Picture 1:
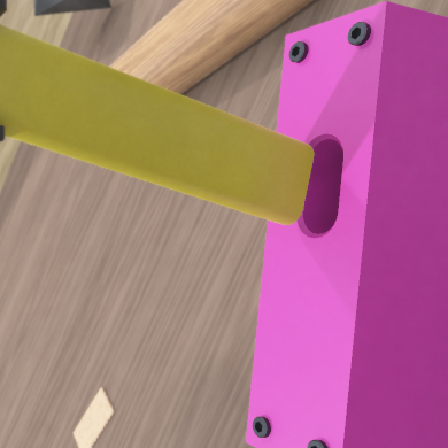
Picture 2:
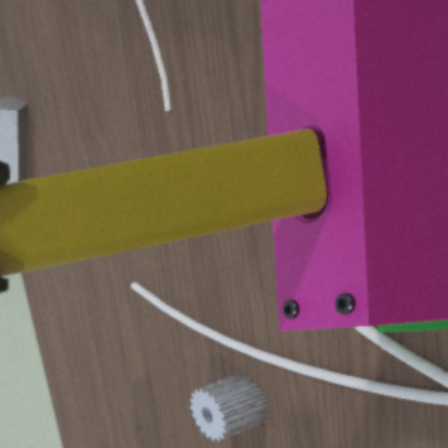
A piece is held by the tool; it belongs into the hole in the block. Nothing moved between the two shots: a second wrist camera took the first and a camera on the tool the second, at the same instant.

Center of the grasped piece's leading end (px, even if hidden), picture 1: [296, 185]
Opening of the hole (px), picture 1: [319, 186]
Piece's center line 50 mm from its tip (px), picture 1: [115, 120]
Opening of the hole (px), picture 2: [307, 175]
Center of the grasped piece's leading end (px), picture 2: [312, 170]
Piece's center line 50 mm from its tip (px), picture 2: [115, 208]
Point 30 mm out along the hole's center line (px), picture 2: [198, 176]
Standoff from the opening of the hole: 2.4 mm
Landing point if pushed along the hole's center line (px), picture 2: [321, 170]
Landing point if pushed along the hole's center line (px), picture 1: [305, 186]
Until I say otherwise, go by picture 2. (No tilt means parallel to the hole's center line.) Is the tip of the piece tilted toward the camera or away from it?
toward
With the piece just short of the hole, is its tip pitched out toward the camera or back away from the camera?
Out toward the camera
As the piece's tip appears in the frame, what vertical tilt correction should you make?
Tip tilted down
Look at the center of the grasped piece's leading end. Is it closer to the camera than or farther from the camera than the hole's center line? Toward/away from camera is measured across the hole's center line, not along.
Closer
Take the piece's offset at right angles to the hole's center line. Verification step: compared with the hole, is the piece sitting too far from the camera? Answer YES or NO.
NO
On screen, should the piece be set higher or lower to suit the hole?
lower
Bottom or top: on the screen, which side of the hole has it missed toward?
top
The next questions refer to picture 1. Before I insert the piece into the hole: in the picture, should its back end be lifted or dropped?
Dropped
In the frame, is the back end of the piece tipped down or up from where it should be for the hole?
up
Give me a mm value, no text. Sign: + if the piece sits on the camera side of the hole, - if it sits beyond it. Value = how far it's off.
-4.1
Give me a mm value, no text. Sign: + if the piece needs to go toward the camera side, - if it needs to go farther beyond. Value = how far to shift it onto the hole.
4.1
